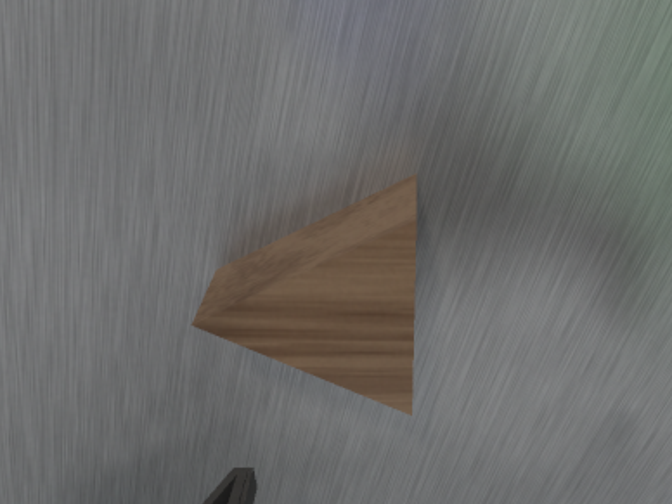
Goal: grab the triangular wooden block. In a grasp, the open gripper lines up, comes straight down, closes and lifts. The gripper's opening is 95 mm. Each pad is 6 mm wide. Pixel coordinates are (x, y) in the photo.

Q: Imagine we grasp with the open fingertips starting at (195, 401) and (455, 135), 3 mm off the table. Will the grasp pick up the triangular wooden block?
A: Yes.
